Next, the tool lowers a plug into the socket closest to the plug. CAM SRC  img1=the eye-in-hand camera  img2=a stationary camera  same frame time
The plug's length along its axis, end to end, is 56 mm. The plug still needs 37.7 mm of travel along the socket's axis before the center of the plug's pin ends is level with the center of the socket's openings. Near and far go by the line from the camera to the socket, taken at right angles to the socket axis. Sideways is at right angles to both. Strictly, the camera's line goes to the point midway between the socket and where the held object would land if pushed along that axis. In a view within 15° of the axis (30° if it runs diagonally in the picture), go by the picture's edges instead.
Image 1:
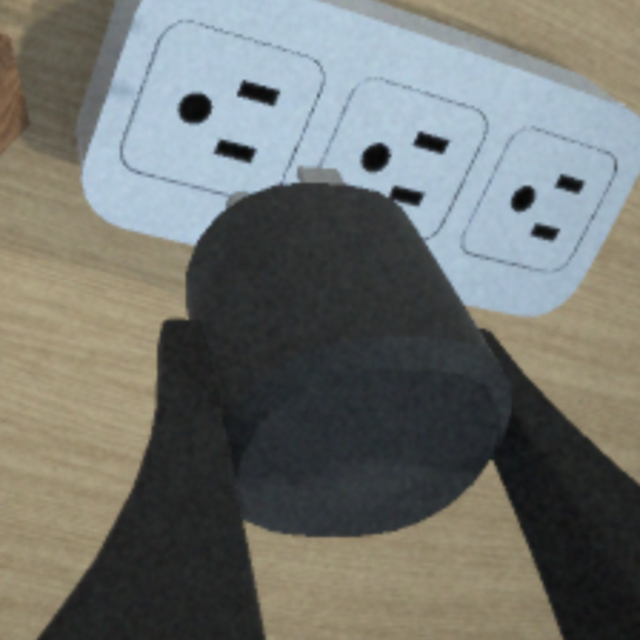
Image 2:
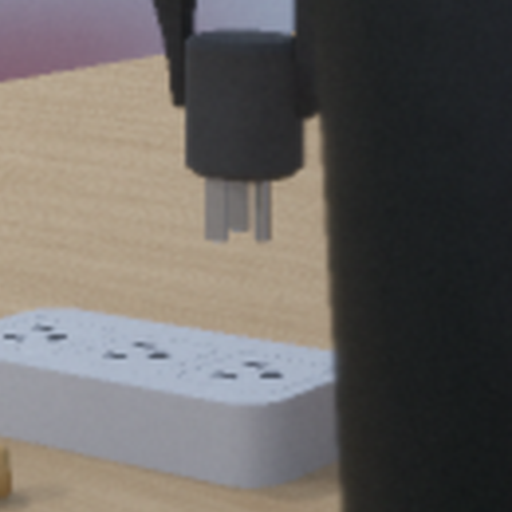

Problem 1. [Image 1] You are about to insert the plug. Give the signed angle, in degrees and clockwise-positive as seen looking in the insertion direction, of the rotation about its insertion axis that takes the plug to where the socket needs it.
+12°
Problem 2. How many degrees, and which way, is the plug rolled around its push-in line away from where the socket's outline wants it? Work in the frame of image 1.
12° counterclockwise.
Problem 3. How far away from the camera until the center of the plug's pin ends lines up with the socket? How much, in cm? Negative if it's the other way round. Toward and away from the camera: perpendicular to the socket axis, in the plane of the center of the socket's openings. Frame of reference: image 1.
0.07
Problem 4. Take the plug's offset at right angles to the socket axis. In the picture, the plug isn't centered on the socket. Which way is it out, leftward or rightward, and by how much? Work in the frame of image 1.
Rightward, 1.3 mm
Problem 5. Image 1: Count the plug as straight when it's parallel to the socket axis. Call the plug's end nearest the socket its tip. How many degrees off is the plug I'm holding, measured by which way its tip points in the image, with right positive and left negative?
2°
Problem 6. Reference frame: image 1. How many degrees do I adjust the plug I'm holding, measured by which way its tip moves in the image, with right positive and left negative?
-2°
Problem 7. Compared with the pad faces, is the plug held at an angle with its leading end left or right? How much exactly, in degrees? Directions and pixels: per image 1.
0 degrees
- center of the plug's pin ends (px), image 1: (276,205)
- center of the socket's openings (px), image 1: (223,116)
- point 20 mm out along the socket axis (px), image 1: (246,162)
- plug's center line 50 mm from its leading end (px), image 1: (359,422)
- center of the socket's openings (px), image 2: (254,372)
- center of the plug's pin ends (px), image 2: (244,238)
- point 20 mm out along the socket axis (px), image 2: (251,301)
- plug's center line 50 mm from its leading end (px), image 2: (244,58)
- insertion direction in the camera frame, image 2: [0.05, 1.00, 0.05]
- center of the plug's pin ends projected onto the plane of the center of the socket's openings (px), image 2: (250,373)
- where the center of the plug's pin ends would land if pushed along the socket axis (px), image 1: (227,110)
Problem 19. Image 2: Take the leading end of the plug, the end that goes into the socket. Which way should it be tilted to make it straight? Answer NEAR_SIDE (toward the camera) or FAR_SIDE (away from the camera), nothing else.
NEAR_SIDE
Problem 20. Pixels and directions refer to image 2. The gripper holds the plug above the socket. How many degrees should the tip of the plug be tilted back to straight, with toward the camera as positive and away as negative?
+2°
